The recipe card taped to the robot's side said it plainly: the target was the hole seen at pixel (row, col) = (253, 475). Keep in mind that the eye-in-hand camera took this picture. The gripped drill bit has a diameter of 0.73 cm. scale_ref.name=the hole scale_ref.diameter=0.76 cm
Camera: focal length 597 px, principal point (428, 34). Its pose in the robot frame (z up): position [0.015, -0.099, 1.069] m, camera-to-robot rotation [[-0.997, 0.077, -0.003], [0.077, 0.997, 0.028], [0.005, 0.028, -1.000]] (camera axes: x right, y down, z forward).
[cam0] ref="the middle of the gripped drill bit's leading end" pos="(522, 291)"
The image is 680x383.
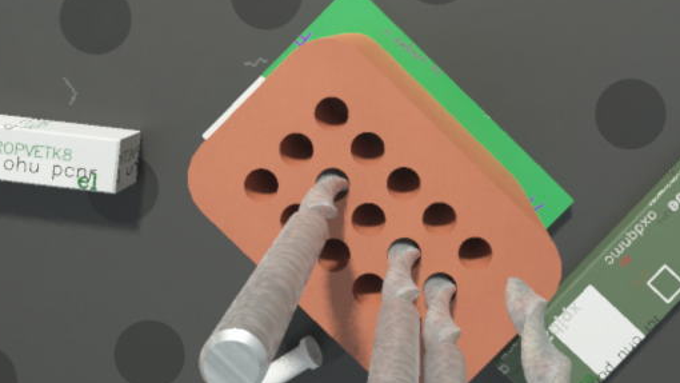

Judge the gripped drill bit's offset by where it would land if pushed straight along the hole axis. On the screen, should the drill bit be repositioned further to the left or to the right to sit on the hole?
It should be repositioned further to the left.

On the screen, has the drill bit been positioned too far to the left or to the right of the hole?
It has been positioned too far to the right.

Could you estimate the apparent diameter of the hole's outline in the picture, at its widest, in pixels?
34

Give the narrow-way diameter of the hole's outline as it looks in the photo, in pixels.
34

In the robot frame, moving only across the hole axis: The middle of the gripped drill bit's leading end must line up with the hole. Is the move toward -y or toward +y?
-y

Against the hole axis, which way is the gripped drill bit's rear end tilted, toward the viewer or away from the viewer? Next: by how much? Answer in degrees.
1 deg away

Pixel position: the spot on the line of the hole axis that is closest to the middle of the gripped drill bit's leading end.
(483, 291)

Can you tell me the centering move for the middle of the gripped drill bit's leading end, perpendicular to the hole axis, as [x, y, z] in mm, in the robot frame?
[7.4, -0.6, 0.0]

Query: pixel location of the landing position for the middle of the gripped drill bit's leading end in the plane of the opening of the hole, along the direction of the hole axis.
(508, 253)

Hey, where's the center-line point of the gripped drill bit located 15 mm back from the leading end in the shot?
(536, 334)

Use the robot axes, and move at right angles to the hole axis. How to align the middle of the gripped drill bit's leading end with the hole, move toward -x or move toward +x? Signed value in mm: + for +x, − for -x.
+7

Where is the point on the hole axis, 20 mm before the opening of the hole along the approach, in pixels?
(484, 296)

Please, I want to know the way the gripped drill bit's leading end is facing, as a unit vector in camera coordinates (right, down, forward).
[0.00, -0.04, 1.00]

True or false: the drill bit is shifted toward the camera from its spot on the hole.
False

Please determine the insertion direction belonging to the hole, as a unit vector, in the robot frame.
[0.00, 0.00, -1.00]

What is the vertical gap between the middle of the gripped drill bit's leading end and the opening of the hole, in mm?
18
